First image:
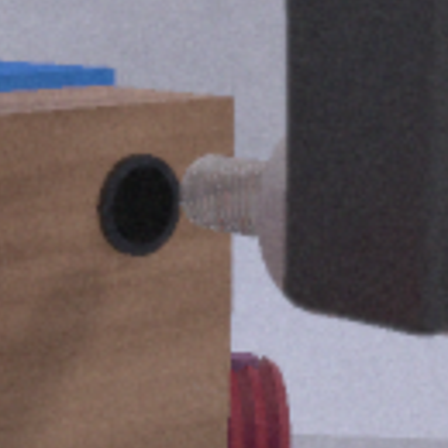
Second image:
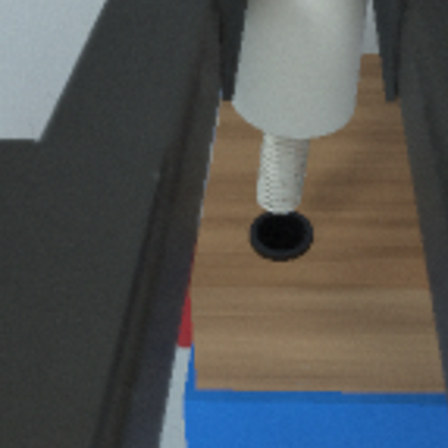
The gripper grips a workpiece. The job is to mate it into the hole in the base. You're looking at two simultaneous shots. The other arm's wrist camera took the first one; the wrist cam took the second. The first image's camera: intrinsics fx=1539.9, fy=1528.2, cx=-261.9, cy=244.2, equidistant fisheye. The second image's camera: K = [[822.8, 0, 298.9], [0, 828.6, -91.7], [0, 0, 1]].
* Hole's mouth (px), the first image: (143,205)
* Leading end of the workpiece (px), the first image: (208,191)
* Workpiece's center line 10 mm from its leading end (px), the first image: (266,200)
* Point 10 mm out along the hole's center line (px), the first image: (204,216)
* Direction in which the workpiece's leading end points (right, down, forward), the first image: [-0.32, -0.11, 0.94]
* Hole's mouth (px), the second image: (281,231)
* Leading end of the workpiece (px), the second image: (278,196)
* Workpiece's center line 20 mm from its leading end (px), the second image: (291,102)
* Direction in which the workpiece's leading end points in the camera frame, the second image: [-0.12, 0.90, 0.42]
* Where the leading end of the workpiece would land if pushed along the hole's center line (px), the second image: (279,243)
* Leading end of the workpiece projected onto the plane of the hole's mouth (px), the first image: (145,181)
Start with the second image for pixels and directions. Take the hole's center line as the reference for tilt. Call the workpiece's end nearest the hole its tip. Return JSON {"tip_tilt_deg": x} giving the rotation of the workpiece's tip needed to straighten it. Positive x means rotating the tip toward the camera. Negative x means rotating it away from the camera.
{"tip_tilt_deg": 2.4}
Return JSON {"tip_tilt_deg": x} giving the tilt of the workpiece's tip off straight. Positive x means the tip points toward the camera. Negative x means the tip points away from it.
{"tip_tilt_deg": -2.4}
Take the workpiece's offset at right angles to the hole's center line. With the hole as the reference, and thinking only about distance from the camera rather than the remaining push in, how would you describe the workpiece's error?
Closer to the camera than the target
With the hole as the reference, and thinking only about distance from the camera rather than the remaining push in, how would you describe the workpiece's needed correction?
Further from the camera
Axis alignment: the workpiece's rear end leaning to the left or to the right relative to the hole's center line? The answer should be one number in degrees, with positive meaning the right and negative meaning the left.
6.7
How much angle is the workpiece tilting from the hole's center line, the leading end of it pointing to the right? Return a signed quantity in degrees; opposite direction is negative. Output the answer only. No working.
-6.7
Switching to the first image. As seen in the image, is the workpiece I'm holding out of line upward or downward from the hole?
upward
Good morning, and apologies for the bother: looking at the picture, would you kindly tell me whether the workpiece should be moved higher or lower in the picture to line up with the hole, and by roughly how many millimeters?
Lower, by 3 mm
